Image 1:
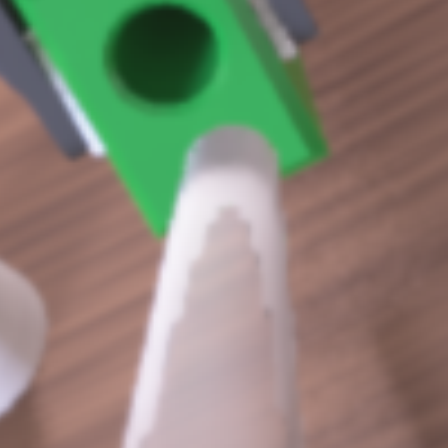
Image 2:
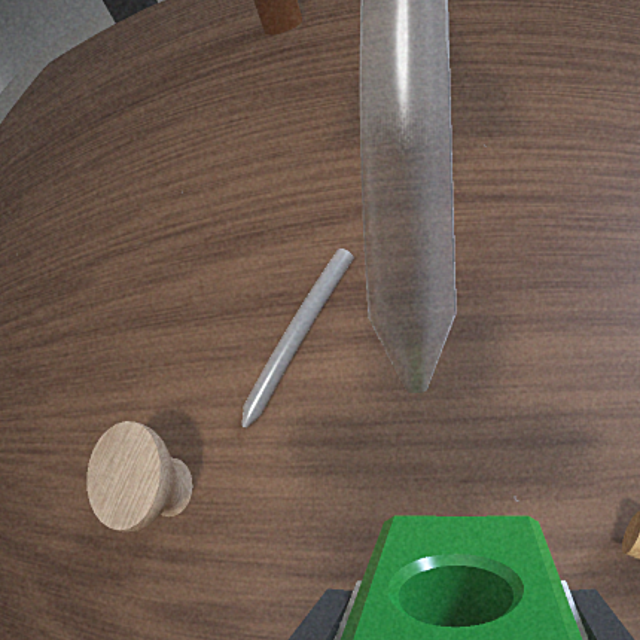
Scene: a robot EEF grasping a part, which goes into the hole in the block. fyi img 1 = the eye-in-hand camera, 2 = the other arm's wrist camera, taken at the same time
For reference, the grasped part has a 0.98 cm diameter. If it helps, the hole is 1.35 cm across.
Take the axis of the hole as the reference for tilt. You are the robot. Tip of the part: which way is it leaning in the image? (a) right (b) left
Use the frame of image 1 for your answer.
a
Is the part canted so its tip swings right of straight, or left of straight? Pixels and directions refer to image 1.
Right
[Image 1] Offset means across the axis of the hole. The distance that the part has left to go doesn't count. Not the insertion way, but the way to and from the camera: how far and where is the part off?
4.5 mm too far from the camera
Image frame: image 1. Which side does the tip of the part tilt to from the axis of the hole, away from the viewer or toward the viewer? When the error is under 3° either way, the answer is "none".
Away
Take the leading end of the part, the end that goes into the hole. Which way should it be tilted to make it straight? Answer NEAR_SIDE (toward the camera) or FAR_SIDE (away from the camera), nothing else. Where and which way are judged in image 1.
NEAR_SIDE
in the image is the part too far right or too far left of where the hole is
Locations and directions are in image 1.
too far right
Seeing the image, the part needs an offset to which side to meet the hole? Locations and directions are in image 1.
The left
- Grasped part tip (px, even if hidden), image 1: (233, 153)
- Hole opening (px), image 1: (166, 57)
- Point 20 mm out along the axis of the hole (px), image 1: (166, 113)
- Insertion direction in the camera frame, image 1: [-0.04, -0.27, 0.96]
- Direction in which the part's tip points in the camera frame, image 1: [0.02, -0.10, 0.99]
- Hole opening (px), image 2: (455, 586)
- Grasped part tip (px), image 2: (416, 389)
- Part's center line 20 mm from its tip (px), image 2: (408, 214)
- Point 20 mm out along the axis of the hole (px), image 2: (455, 416)
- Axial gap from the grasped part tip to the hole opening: 21.8 mm
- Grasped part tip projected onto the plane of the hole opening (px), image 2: (421, 556)
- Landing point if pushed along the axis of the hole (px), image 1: (225, 88)
